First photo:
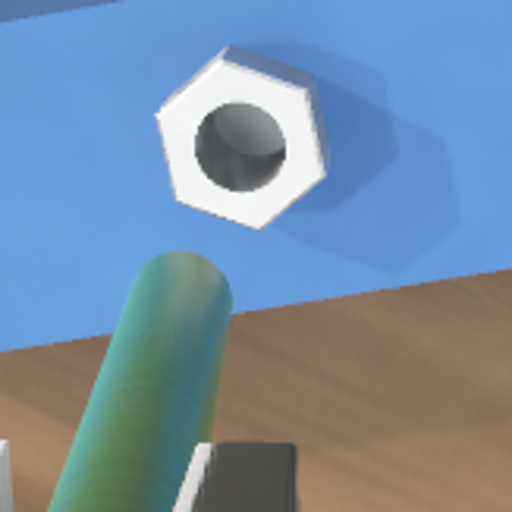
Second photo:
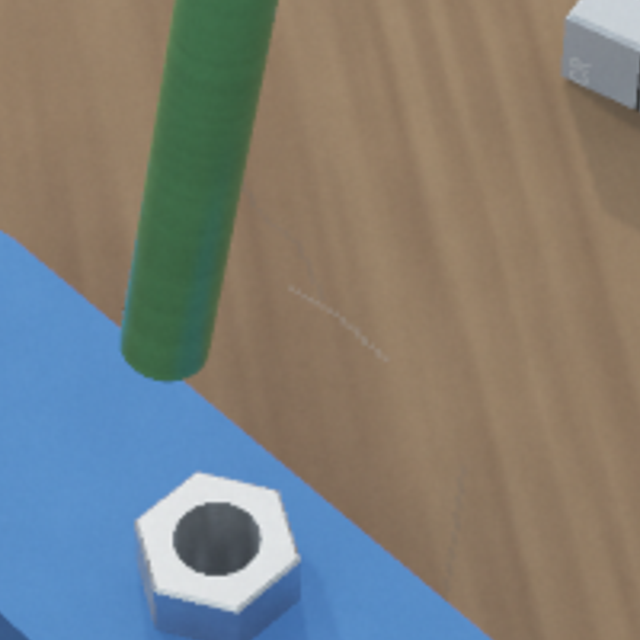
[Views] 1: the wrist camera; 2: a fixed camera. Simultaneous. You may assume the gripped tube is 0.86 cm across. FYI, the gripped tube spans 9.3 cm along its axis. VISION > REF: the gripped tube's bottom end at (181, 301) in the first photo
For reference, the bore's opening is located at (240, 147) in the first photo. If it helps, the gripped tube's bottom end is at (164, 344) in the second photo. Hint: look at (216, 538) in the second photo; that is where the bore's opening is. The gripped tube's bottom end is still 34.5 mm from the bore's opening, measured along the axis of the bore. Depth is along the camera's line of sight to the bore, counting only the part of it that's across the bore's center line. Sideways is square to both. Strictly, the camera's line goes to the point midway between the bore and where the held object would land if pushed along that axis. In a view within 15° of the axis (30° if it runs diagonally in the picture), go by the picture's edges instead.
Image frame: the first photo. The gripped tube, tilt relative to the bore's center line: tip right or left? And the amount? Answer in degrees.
left, 2 deg

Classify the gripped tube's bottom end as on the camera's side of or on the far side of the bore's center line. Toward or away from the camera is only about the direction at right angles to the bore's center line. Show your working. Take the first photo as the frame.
The first photo: tip at (181, 301), bore at (240, 147)
The second photo: tip at (164, 344), bore at (216, 538)
Let g be the gap along the axis, d the offset away from the first photo's camera, and s the offset to the right in the first photo
s ≈ 0.9 mm
In the first photo it looks 13.7 mm out along the axis: 0.27 g + 0.96 d - 0.01 s = 13.7
In the second photo it looks 18.2 mm out along the axis: 0.56 g - 0.09 d - 0.82 s = 18.2
Solving: g = 34.6 mm, d = 4.6 mm
=> far side

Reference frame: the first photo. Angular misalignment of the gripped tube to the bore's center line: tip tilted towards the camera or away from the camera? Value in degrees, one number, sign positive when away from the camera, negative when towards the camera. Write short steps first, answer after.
If it were straight, the gripped tube would be seen about 20° from end-on
It's seen about 13° from end-on
Its rear end leans 20 - 13 = 7° towards the camera, so its tip points away from the camera
=> 7
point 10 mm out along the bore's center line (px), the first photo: (227, 174)
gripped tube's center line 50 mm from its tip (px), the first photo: (136, 474)
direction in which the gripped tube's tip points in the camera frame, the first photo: [-0.05, -0.29, 0.96]
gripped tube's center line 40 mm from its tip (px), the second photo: (214, 68)
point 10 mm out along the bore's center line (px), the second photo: (215, 481)
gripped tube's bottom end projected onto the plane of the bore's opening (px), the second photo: (174, 551)
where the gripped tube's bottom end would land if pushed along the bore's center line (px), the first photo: (230, 191)

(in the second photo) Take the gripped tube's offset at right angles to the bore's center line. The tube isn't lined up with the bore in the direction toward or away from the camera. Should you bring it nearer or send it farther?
Farther

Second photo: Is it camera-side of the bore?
Yes.
